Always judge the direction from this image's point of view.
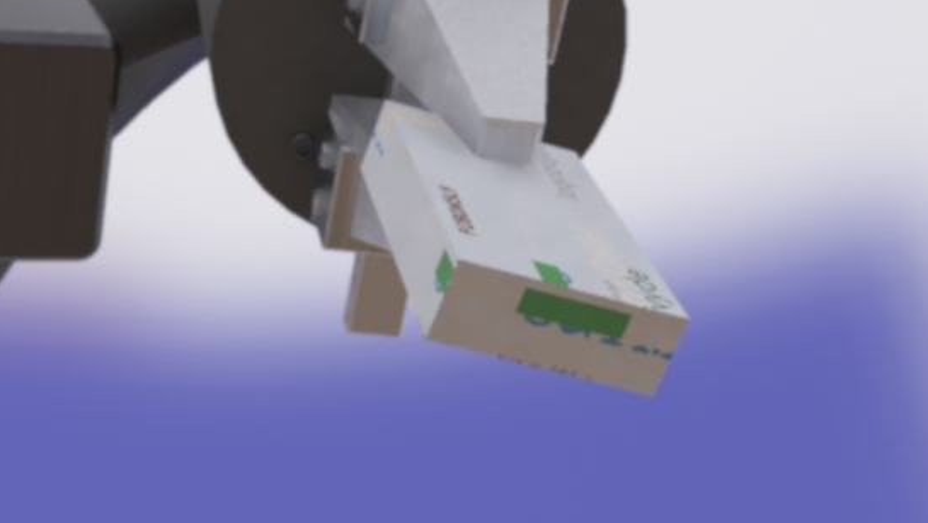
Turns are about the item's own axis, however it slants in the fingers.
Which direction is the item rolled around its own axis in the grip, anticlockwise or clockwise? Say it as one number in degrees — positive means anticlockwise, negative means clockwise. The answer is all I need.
-10

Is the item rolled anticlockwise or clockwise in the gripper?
clockwise
